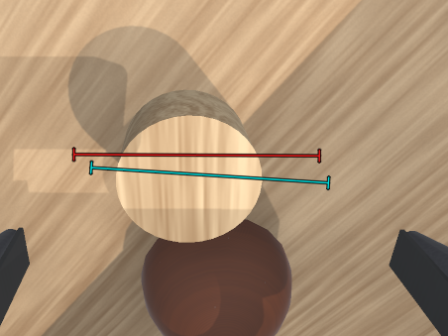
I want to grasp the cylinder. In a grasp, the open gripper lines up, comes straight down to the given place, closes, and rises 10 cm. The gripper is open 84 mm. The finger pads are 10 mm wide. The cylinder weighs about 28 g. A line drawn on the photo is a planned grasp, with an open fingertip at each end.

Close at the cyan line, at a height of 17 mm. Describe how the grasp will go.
It's held firmly, and lifts cleanly.
